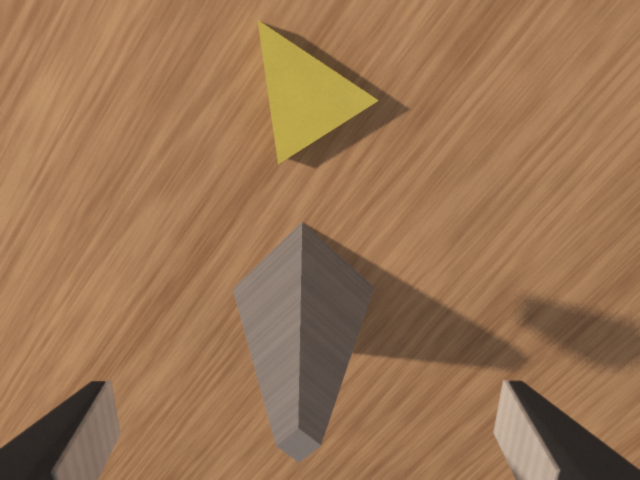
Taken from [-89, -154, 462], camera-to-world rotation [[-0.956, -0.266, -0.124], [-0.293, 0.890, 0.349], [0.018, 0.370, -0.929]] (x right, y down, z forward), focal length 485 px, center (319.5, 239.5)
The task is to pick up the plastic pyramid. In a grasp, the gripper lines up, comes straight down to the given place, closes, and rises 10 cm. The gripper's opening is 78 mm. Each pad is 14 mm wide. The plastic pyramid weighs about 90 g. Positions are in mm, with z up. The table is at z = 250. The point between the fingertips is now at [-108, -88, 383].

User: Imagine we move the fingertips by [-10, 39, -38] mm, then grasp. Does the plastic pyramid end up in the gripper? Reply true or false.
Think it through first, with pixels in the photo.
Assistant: Open fingertips: [177, 426] and [430, 425]
Their height above the table: 95 mm
Way in: clear.
The fingers overlap it by 7 mm from their tips.
Width at the pads: 16 mm
Once gripped, the pads press on it about 15° from head-on.
Weight: about 90 g
Center of mass: [302, 321], 1 mm horizontally from the middle of where it's gripped
The pads can hold that.
Answer: true

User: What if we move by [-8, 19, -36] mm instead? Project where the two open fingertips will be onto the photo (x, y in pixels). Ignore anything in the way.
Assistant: [182, 378] and [452, 378]
